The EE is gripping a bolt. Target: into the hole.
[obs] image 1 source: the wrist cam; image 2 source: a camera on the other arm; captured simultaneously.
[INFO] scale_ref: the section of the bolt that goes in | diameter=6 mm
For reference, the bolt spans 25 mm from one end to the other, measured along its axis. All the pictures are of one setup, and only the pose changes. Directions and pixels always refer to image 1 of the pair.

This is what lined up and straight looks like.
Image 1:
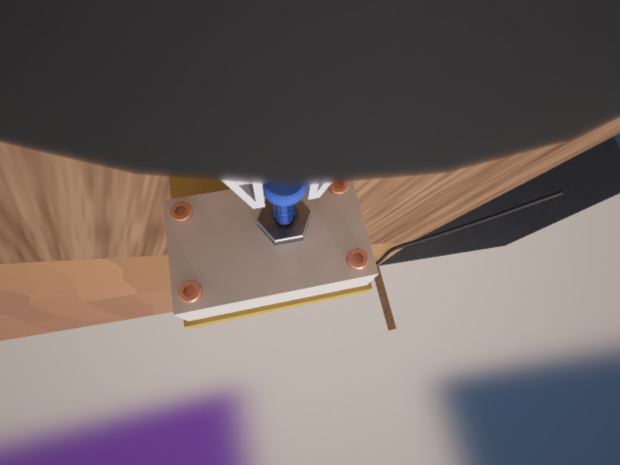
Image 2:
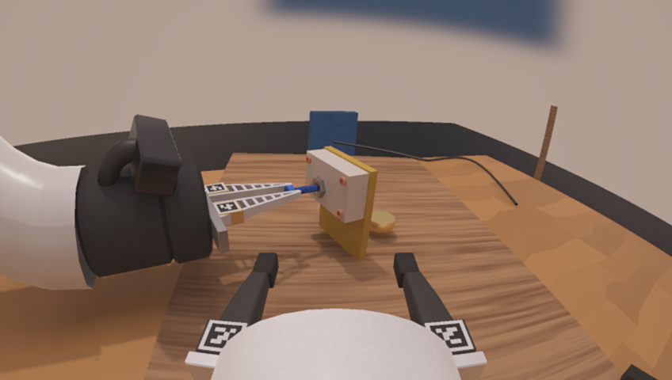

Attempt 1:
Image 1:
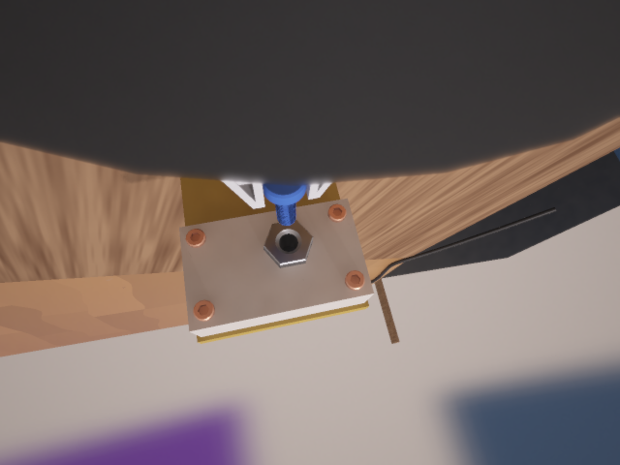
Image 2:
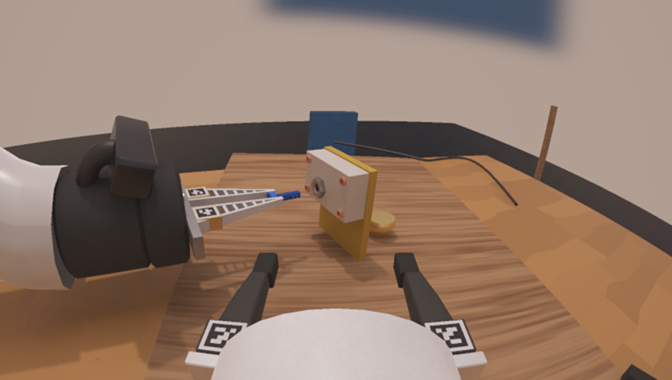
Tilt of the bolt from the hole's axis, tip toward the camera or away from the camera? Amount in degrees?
away, 0.3°
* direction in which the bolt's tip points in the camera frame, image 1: [-0.02, 0.36, 0.93]
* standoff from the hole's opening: 14.7 mm

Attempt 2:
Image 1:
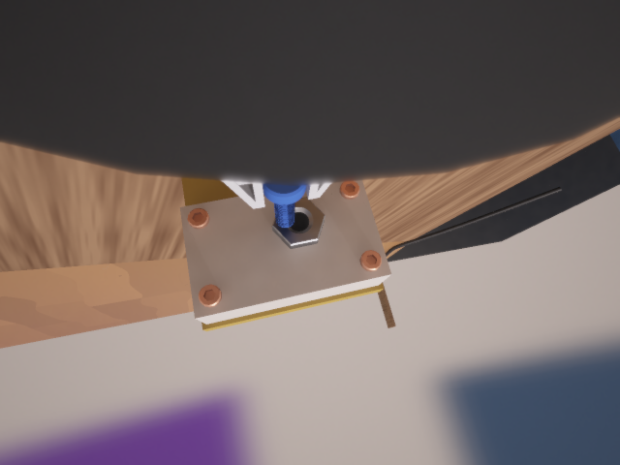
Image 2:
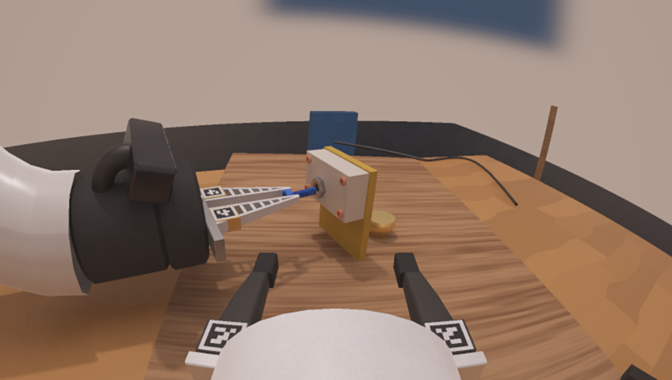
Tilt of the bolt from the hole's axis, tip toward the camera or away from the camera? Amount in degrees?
toward, 3.8°
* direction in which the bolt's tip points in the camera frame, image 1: [-0.04, 0.39, 0.92]
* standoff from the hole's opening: 3.6 mm

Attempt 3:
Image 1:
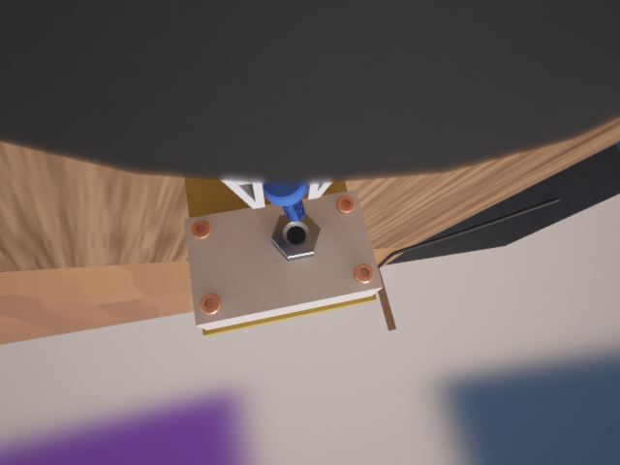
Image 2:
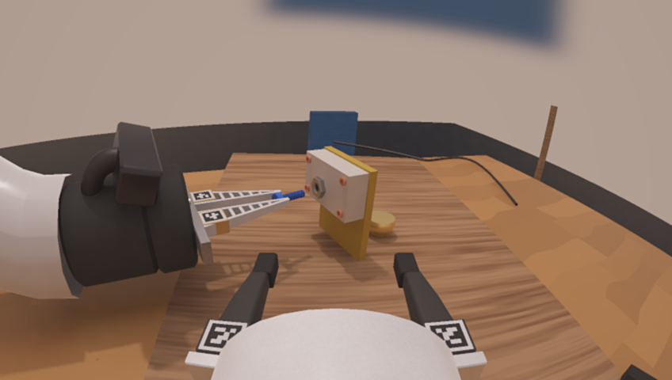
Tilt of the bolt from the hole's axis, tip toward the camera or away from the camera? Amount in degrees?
away, 2.8°
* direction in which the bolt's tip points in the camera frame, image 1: [0.10, 0.29, 0.95]
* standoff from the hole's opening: 11.3 mm
